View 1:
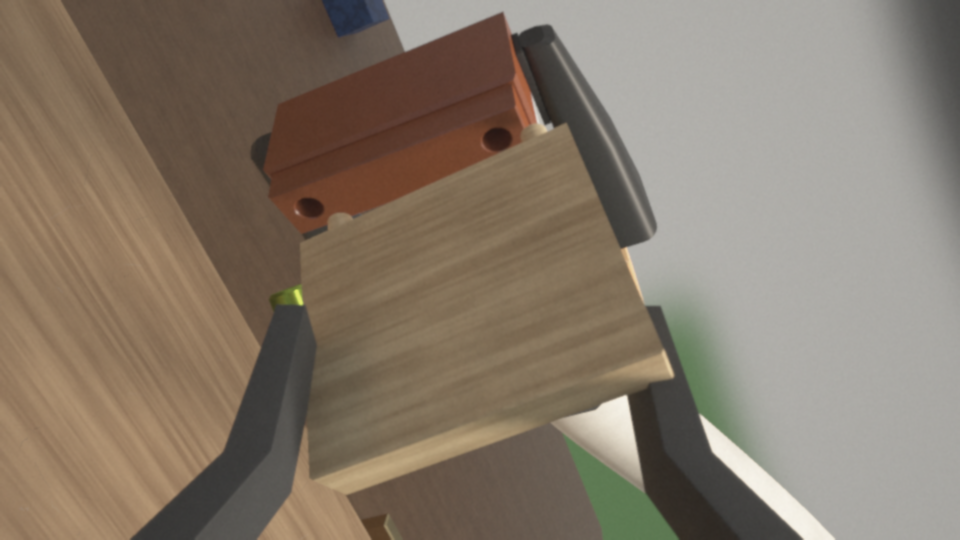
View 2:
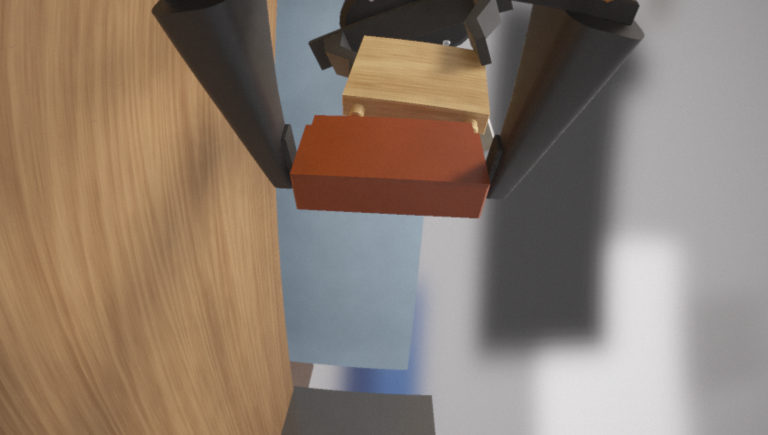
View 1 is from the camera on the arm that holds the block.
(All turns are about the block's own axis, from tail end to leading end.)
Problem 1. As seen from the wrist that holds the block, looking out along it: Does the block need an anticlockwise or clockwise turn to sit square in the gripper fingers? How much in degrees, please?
Clockwise, 23°
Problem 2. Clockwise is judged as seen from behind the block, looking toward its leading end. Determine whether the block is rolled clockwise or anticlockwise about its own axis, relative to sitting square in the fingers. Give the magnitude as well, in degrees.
Anticlockwise, 23°
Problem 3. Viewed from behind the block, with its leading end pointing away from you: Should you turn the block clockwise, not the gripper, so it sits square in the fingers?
Yes
